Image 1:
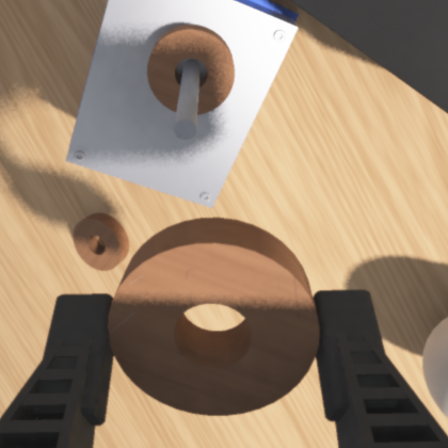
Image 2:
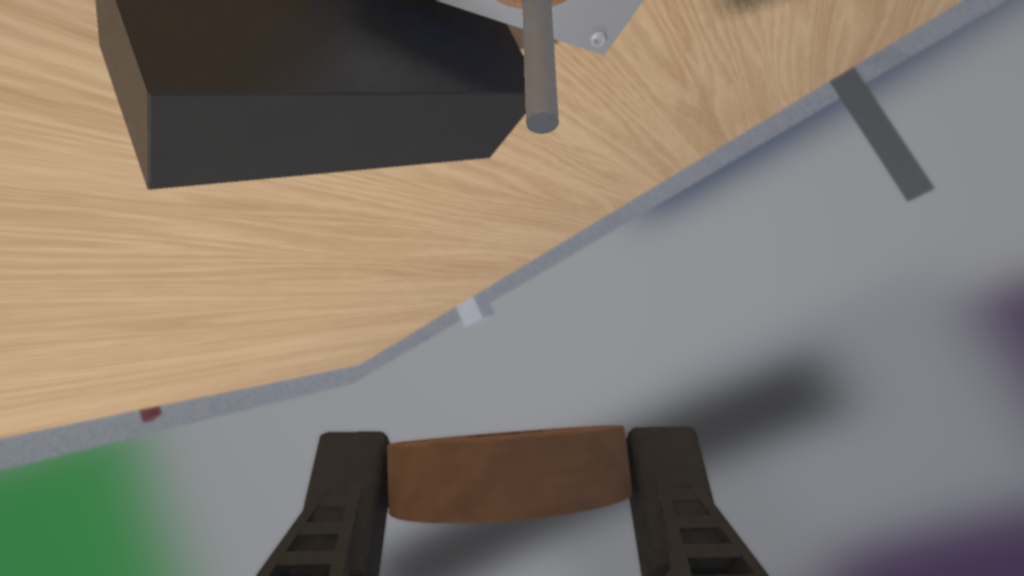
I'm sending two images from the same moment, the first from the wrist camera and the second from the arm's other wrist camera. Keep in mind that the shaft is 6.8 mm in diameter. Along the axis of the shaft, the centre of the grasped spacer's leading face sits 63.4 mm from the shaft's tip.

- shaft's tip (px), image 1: [185, 129]
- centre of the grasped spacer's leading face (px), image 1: [215, 302]
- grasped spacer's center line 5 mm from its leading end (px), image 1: [214, 319]
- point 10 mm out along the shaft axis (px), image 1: [183, 144]
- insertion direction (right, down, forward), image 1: [-0.02, -0.50, 0.87]
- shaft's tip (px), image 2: [542, 123]
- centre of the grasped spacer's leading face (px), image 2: [506, 433]
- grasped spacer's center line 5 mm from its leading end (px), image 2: [508, 468]
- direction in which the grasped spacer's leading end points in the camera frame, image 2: [-0.08, -0.97, 0.23]
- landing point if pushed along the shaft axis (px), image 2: [502, 102]
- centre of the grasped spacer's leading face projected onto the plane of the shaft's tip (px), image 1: [212, 148]
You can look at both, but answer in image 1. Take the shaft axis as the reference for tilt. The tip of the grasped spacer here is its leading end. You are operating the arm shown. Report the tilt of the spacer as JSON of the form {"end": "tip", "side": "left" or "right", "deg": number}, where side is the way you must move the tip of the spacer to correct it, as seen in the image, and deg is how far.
{"end": "tip", "side": "left", "deg": 4.1}
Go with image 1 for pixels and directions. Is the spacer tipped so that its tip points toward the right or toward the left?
Its tip points toward the right.
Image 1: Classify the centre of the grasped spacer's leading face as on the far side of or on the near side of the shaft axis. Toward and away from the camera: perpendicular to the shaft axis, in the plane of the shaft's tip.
far side
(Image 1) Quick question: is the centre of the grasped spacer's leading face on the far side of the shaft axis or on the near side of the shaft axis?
far side
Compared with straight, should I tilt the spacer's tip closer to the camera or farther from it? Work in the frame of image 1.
Closer to the camera.
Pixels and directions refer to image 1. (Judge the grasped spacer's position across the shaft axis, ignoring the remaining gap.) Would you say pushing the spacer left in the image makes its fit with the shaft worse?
No
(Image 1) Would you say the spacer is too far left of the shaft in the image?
No
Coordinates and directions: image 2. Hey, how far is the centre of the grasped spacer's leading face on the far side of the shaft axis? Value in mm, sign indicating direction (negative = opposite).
-6.6
